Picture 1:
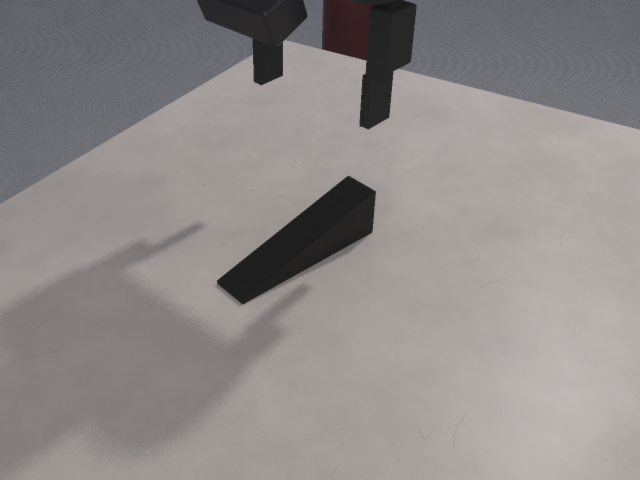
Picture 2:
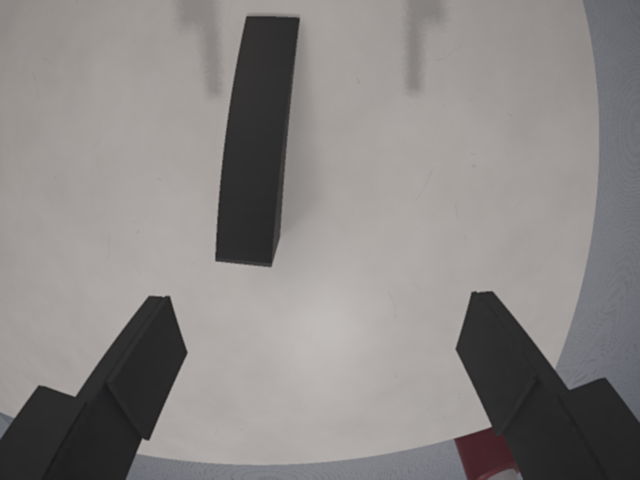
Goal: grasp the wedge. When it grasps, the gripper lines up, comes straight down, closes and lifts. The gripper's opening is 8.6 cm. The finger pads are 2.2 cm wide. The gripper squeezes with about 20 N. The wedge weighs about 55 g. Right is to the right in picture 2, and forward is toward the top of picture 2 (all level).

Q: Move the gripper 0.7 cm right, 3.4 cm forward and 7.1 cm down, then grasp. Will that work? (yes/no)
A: no

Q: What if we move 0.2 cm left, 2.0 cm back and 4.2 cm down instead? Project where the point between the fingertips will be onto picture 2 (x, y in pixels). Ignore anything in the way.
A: (314, 304)

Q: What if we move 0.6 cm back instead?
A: (321, 344)

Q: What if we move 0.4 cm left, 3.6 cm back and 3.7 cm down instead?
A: (311, 339)

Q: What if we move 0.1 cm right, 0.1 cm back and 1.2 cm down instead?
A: (324, 307)

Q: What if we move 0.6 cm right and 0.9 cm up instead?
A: (343, 351)

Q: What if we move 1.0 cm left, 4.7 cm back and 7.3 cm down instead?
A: (302, 310)

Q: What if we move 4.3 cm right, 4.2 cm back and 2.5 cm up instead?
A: (450, 460)

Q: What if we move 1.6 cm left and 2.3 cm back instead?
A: (272, 381)
